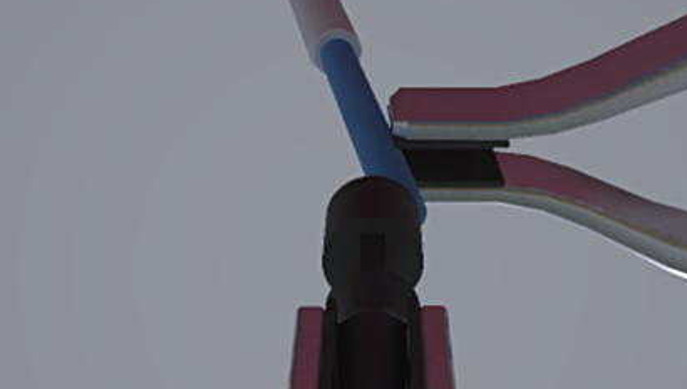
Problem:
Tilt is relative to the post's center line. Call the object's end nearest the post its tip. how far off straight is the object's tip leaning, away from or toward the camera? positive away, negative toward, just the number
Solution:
+8°
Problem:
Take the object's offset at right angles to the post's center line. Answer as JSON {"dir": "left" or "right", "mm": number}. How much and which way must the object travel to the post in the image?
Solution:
{"dir": "right", "mm": 5}
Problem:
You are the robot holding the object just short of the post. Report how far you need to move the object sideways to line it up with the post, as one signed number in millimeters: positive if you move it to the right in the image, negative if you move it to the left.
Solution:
+5 mm
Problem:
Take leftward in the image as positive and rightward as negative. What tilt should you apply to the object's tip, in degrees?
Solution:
9°
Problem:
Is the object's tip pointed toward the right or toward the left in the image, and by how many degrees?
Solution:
Toward the right, 9°
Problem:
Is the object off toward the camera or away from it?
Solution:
toward
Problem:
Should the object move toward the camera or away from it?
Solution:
away
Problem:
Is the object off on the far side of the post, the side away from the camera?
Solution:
No
